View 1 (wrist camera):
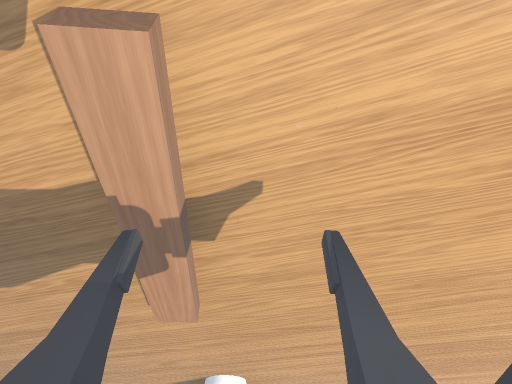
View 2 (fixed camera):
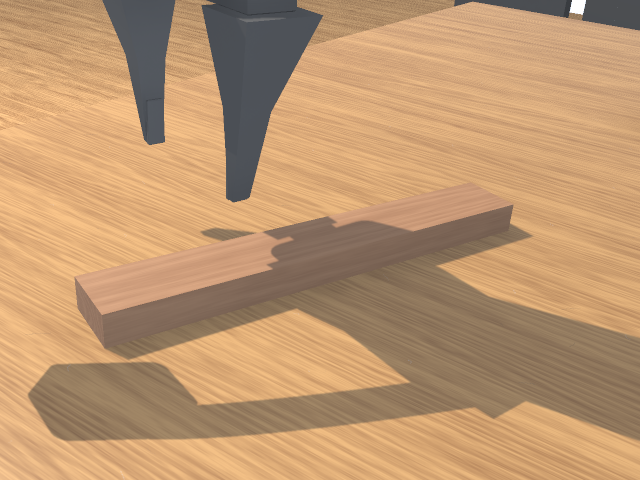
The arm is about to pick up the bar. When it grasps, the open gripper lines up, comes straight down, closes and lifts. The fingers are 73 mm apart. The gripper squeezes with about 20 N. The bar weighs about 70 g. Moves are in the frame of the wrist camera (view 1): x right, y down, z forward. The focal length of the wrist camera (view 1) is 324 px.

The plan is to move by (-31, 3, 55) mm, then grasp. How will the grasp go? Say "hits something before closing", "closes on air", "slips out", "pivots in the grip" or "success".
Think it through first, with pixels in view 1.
Open fingertips: (120, 227) and (248, 228)
Their height above the table: 6 mm
Way in: clear.
The fingers overlap it by 10 mm from their tips.
Width at the pads: 32 mm
Once gripped, the pads press on it head-on.
Weight: about 70 g
Center of mass: (157, 230), 0 mm horizontally from the middle of where it's gripped
The pads can hold that.
Answer: success

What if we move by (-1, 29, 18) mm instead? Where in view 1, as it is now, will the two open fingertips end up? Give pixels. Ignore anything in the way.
(152, 294) and (311, 294)

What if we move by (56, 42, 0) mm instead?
(280, 340) and (462, 341)
